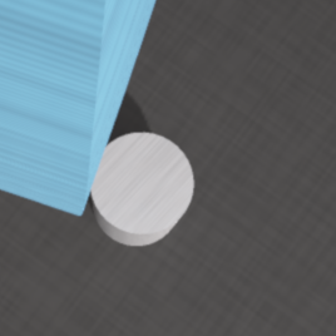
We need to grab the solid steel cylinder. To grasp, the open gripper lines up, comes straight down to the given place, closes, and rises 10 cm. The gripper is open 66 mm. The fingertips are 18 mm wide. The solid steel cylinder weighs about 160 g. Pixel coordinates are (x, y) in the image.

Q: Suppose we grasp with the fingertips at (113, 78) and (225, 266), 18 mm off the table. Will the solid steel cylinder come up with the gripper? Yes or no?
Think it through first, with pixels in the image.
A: Way in: clear.
The fingers overlap it by 13 mm from their tips.
Width at the pads: 28 mm
Once gripped, the pads press on it head-on.
Weight: about 160 g
Center of mass: (138, 193), 9 mm horizontally from the middle of where it's gripped
The pads can hold that.
Answer: Yes
